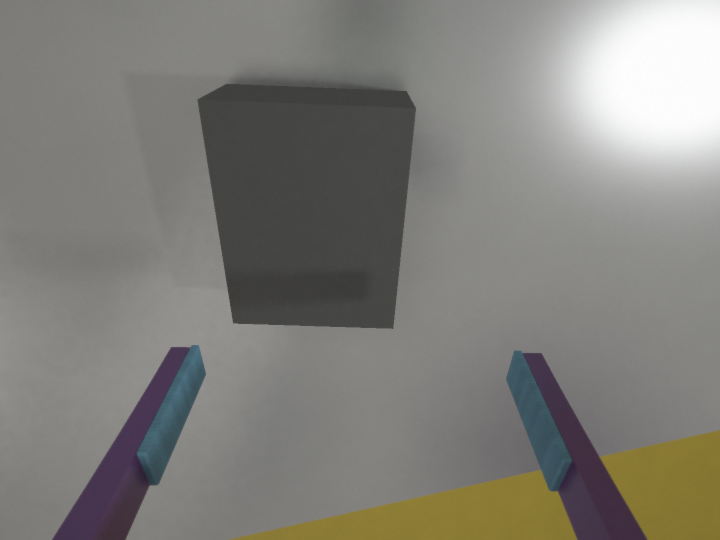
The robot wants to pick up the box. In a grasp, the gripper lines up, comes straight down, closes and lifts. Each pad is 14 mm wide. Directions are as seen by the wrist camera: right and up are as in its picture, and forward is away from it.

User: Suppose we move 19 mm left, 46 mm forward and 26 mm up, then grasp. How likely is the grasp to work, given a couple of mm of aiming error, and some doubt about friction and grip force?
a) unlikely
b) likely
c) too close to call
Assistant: c

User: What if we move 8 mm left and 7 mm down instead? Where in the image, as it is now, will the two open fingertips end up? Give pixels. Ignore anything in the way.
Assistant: (180, 379) and (486, 384)

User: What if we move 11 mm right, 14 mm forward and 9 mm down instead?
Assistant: (245, 376) and (524, 380)
